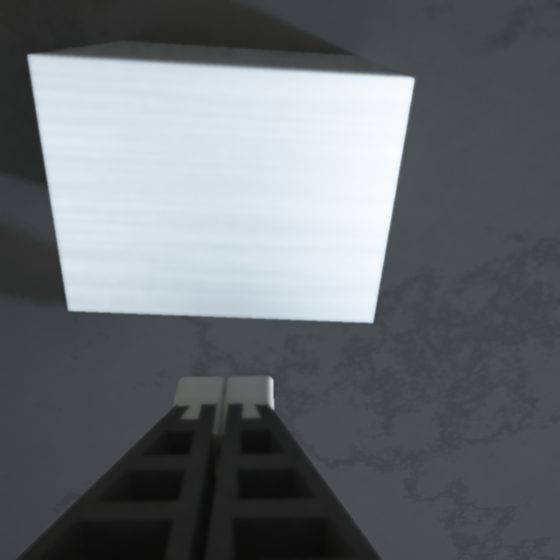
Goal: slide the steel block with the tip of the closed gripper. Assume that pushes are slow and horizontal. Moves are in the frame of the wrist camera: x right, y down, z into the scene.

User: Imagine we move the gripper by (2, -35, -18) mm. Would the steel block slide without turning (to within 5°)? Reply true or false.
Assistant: true
